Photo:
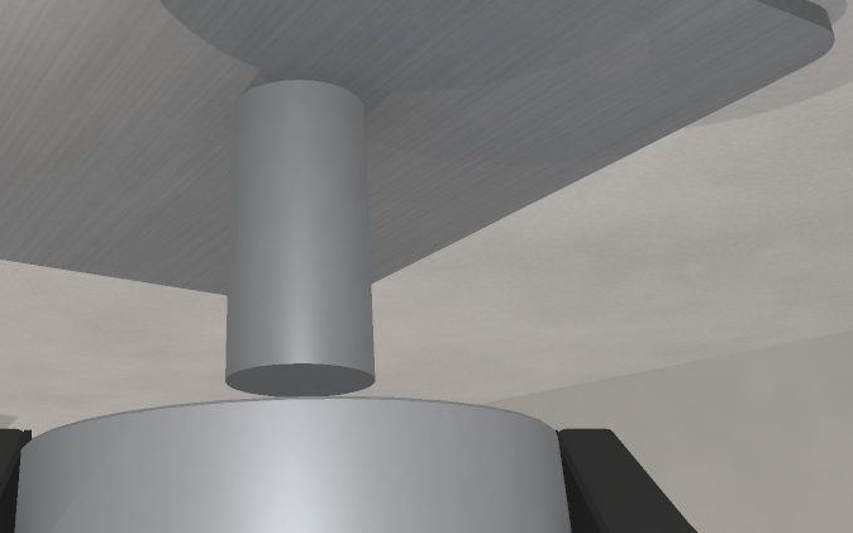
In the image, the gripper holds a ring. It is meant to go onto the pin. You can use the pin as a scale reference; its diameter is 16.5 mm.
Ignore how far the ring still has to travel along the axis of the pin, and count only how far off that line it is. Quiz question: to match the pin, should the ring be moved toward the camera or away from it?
Away from it

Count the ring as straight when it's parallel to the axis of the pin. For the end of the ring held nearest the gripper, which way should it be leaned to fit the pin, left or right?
left

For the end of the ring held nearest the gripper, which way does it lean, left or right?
right

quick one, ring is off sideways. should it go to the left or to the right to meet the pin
to the right
